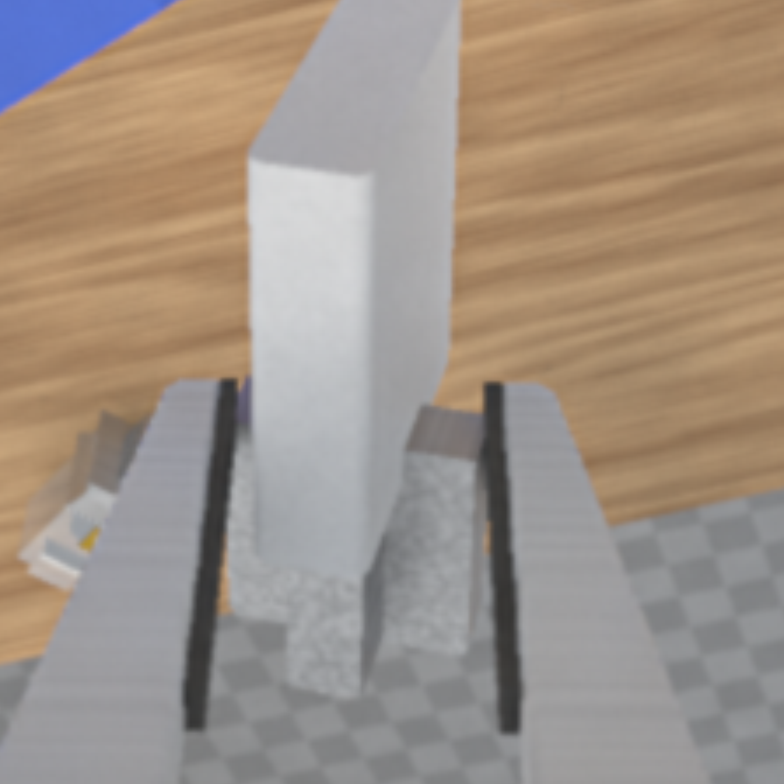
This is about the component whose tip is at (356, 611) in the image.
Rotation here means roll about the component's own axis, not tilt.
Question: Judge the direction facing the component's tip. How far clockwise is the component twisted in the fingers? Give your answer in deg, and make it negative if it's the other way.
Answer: -13.7

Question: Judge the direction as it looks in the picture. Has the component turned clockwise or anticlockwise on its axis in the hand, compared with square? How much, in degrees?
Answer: 13.7° clockwise

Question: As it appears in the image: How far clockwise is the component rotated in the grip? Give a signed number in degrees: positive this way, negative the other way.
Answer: +13.7

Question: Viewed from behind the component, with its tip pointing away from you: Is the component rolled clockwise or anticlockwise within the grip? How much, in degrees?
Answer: 13.7° clockwise
